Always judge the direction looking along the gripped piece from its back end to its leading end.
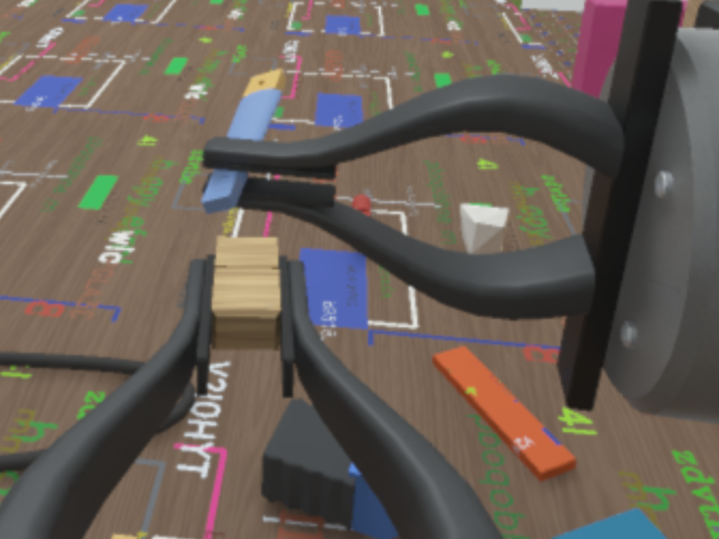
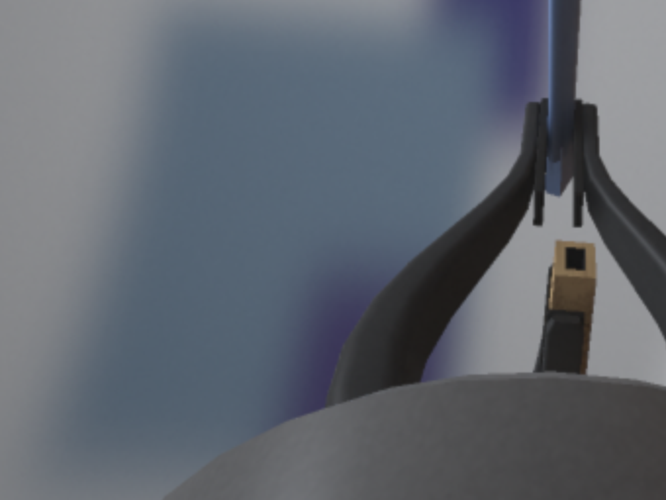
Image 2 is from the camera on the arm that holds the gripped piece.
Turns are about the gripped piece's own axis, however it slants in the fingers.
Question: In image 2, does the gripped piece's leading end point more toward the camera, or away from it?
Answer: Away

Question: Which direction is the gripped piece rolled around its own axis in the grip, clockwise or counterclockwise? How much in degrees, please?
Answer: Clockwise, 22°

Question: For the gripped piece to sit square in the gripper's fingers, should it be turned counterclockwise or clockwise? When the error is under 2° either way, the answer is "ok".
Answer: Counterclockwise
